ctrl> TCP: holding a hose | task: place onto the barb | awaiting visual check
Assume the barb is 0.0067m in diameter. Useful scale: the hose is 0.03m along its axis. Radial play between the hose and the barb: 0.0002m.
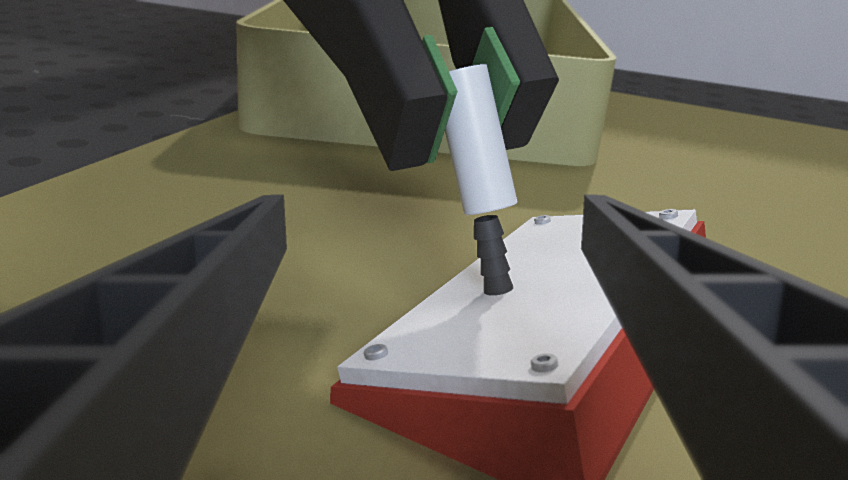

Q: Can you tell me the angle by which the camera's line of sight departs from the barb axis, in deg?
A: 76
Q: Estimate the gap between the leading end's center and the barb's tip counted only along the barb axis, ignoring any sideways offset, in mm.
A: 1.7
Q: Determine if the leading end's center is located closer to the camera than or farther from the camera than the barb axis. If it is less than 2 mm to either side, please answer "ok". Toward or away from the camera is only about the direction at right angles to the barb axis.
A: ok
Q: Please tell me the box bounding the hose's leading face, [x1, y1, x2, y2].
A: [464, 202, 517, 215]
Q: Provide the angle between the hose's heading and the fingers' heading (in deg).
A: 32
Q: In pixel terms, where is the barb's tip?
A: x=485, y=218
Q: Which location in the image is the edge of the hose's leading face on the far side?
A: x=490, y=207
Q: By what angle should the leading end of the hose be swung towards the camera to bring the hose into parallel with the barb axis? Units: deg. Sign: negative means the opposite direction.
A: -9
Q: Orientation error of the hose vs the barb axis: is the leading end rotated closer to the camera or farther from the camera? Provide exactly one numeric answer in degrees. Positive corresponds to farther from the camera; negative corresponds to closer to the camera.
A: -9
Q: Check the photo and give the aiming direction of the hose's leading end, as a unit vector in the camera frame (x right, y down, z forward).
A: [0.23, 0.97, 0.10]
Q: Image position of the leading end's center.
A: x=490, y=209
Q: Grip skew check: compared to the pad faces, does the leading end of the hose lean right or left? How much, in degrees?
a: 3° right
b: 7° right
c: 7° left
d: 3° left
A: a
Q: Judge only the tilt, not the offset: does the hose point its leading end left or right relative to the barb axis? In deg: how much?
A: 3° right
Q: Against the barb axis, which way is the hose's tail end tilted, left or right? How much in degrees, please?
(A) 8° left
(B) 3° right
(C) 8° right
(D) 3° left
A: D
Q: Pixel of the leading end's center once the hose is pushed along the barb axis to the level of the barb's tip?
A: x=492, y=216
